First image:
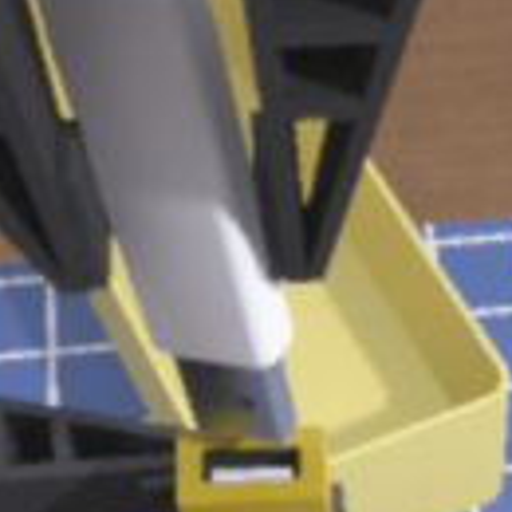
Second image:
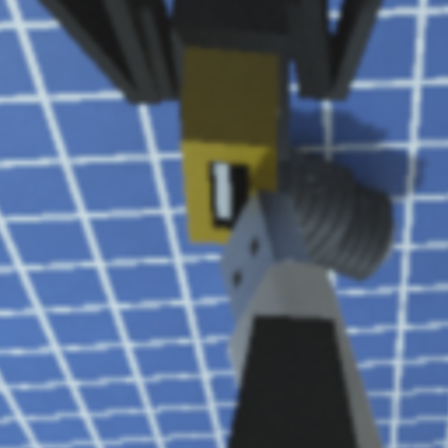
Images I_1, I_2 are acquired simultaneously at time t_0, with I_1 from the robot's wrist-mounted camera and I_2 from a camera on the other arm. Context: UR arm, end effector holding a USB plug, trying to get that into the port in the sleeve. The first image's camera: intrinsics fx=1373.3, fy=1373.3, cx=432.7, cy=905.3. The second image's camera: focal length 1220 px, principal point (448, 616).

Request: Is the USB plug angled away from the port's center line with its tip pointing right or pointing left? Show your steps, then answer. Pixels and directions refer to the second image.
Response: Tip at (252, 227)
10 mm back along its center line: (272, 294)
If it were straight, that would be at (250, 301)
The difference has a component of 20.9 px right
At about 8.96 px/mm, that's 20.9 / 8.96 = 2.3 mm
Its tail end leans asin(2.3 / 10) = 13° that way, so its tip points left
Answer: left

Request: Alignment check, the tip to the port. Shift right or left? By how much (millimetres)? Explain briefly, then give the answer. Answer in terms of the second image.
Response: Tip at (252, 227), port at (230, 197)
Gap along the axis ≈ 3.9 mm
Pushed straight in, it lands at (253, 199)
Its miss has a component of 23.3 px right
Scale that way ≈ 8.71 px/mm
Offset = 23.3 / 8.71 = 2.7 mm
Answer: left, 2.7 mm

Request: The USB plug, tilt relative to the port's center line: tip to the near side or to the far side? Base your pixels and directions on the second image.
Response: far side

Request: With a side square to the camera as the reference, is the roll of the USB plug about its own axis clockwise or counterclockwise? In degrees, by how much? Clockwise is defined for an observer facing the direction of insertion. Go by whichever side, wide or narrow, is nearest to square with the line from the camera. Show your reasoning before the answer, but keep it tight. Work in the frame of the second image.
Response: Across its tip, its midline runs from (235, 224) to (270, 230)
Square to the camera, that would run from (234, 232) to (271, 222)
So it's rolled about 33° clockwise
Answer: clockwise, 33°

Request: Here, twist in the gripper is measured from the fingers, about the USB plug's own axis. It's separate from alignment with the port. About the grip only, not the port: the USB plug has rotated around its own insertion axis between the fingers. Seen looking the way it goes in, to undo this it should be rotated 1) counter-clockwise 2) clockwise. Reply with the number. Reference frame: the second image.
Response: 1

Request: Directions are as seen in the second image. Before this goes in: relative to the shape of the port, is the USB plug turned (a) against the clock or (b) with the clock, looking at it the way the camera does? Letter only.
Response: b

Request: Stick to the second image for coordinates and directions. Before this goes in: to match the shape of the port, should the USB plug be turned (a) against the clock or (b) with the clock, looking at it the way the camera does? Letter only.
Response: a
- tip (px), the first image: (247, 426)
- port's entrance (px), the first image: (251, 464)
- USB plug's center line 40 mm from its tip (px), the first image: (148, 92)
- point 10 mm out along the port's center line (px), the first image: (239, 412)
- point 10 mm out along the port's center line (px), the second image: (227, 270)
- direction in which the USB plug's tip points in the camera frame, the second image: [-0.28, -0.88, 0.38]
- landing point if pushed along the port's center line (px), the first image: (251, 445)
